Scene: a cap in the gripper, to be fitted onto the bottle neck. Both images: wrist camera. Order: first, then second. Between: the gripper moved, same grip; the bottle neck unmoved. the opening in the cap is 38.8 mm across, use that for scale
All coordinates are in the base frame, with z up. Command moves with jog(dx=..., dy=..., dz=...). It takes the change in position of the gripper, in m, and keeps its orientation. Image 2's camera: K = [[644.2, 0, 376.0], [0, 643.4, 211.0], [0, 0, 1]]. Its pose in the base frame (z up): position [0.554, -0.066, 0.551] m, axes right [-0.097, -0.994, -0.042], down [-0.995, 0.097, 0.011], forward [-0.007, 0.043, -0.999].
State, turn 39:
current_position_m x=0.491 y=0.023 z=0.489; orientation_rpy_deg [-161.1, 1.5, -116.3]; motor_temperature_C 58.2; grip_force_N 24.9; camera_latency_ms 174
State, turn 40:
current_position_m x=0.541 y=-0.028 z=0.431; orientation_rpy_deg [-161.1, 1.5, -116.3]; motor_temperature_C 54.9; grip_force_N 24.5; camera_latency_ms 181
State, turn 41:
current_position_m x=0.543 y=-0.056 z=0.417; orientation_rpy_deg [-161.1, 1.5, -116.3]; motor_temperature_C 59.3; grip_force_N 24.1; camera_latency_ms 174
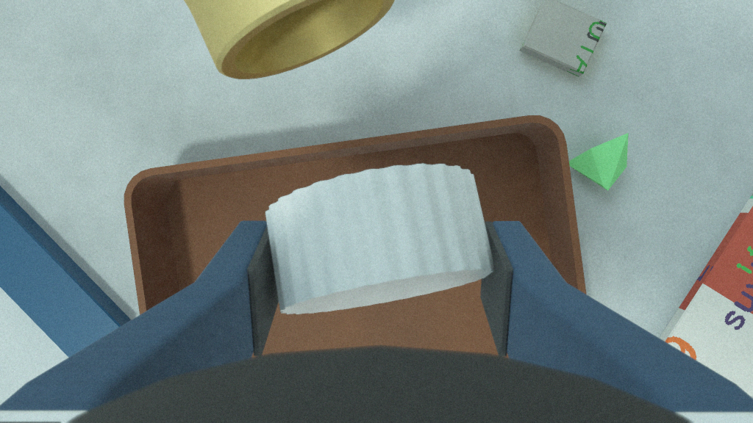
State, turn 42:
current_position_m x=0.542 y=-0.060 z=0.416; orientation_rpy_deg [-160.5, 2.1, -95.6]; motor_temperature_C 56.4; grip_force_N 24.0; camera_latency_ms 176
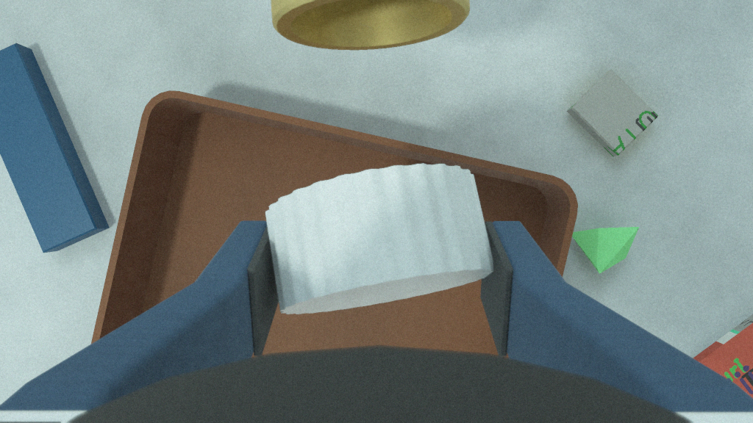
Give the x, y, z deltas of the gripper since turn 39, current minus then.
x=0.051 y=-0.083 z=-0.073
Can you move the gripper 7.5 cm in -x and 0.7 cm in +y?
jog(dx=-0.075, dy=0.007, dz=0.000)
